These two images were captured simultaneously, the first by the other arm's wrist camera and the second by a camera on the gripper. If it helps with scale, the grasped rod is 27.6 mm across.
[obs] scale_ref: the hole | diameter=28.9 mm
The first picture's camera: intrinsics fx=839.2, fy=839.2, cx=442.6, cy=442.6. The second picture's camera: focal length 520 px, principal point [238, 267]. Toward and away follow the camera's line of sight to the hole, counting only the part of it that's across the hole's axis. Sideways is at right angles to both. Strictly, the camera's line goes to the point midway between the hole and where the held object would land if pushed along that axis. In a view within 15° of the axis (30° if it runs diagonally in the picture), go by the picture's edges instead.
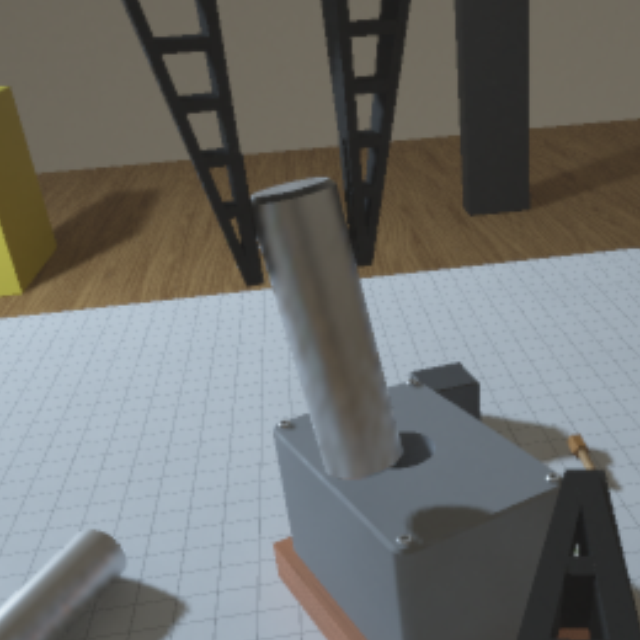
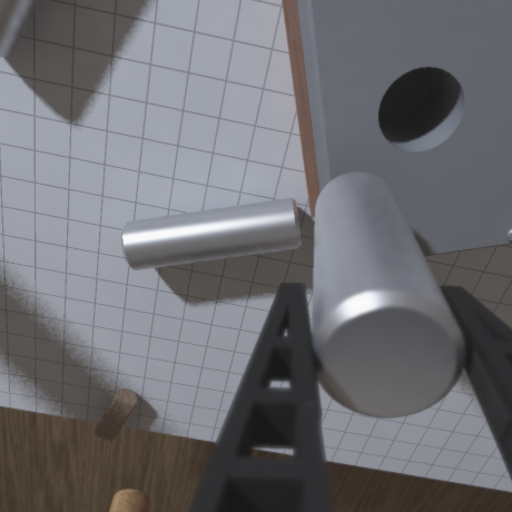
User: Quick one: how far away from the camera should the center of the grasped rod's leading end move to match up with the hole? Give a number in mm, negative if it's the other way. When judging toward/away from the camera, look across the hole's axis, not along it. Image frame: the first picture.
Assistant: 34.6
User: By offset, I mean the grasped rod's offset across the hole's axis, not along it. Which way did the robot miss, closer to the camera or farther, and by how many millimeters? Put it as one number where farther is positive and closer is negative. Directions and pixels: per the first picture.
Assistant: -34.6 mm
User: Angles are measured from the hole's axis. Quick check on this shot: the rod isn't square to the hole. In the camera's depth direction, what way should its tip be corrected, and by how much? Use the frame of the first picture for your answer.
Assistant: Away from the camera, 6°
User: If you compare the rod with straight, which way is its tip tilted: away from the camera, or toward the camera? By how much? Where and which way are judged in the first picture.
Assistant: Toward the camera, 6 degrees
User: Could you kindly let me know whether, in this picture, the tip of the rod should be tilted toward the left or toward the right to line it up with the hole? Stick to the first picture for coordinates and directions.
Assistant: The tip should be tilted toward the left.
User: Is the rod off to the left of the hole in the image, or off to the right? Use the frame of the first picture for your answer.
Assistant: It's off to the left.
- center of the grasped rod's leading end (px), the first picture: [365, 463]
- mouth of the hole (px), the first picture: [399, 449]
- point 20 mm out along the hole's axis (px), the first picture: [394, 404]
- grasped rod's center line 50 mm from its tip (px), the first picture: [328, 328]
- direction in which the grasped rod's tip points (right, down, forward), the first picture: [0.20, 0.89, 0.41]
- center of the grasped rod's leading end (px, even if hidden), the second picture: [355, 209]
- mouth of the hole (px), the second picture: [421, 111]
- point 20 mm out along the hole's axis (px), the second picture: [437, 128]
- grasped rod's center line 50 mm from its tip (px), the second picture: [367, 265]
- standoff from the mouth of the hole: 15.9 mm
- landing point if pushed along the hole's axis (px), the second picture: [348, 191]
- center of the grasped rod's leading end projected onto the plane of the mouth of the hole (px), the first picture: [369, 501]
